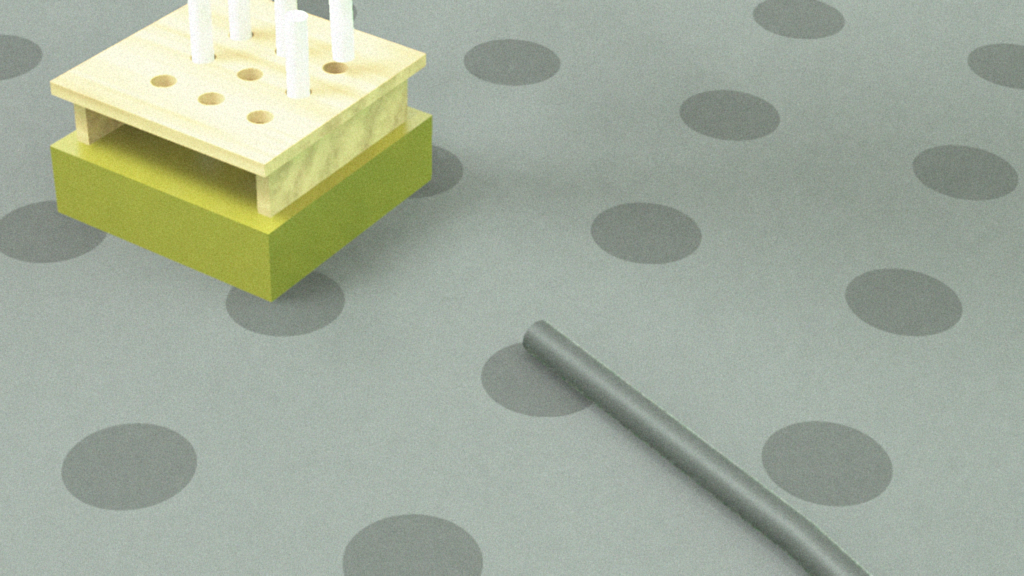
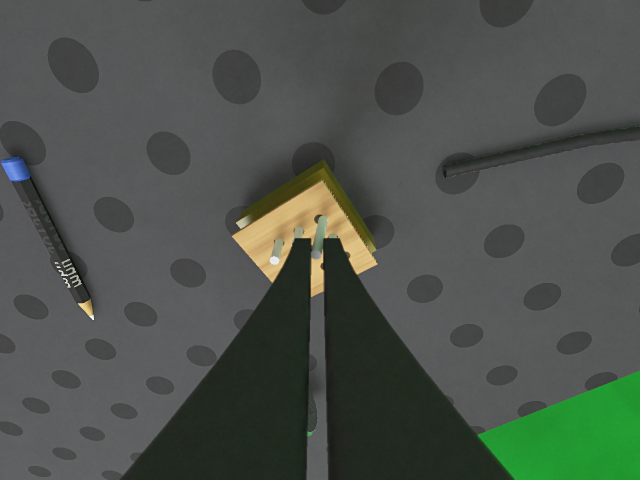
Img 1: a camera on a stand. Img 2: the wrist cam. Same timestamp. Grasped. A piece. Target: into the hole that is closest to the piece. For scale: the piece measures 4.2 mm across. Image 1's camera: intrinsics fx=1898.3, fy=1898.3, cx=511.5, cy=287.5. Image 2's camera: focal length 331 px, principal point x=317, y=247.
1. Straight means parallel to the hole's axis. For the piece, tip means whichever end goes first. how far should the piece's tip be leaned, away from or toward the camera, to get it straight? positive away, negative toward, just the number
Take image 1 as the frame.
+4°
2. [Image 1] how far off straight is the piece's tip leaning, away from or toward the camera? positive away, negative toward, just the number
-4°
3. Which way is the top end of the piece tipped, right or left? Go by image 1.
It's tipped left.
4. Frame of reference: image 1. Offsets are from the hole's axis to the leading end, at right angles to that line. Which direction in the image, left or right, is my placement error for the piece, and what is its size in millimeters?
Right, 2 mm
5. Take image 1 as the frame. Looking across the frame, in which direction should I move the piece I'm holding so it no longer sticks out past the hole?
To the left.
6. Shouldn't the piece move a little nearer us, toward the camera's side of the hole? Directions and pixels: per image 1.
No
